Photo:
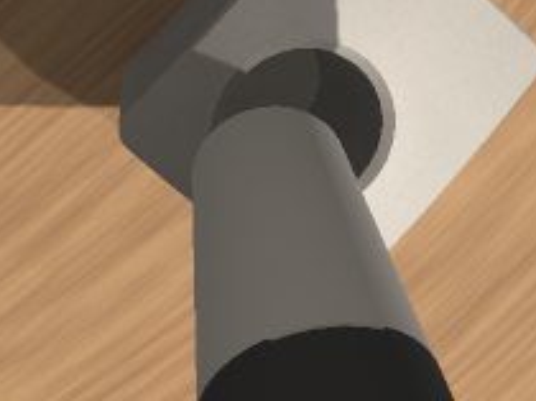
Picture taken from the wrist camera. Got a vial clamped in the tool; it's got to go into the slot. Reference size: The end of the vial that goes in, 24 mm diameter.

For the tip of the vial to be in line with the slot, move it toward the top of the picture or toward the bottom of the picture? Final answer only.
Up
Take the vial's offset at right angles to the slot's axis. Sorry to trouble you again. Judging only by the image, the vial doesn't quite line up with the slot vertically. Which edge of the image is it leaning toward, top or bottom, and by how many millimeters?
Bottom, 5.3 mm
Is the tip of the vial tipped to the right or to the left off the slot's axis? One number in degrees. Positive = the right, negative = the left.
3.4
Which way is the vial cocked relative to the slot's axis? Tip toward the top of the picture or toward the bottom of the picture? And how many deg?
Up, 10.4°
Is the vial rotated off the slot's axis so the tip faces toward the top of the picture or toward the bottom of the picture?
Up
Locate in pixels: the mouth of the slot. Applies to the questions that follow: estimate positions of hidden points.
[305, 130]
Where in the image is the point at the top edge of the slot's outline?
[306, 49]
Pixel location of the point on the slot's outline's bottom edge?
[303, 207]
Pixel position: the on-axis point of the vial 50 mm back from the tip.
[316, 384]
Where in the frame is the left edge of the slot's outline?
[221, 134]
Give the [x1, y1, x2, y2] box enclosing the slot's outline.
[222, 49, 385, 207]
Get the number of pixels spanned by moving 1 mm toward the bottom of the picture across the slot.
5.8
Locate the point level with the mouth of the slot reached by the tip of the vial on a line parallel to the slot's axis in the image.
[263, 163]
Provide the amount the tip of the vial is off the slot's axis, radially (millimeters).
8.6 mm
